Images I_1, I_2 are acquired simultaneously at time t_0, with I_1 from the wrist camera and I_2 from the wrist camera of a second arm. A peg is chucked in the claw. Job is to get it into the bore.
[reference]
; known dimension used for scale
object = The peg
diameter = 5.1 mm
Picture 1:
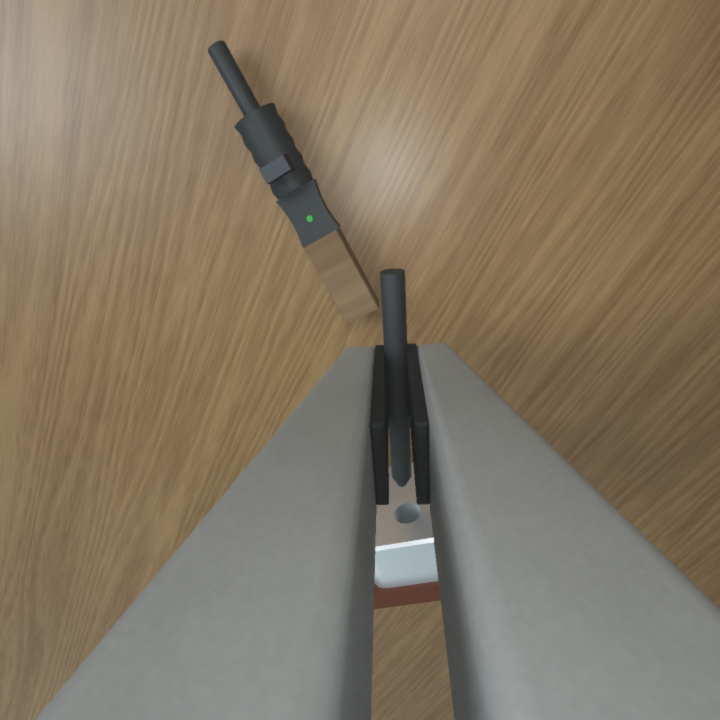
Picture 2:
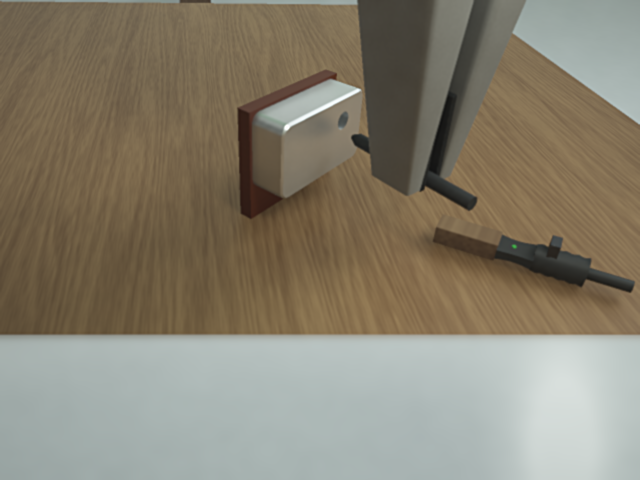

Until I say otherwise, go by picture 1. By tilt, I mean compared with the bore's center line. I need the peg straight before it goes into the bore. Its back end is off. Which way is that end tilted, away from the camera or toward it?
Toward the camera.

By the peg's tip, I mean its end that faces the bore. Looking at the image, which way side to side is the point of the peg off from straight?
Left

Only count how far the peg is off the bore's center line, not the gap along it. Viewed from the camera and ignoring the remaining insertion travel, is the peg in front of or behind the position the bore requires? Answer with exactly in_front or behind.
behind
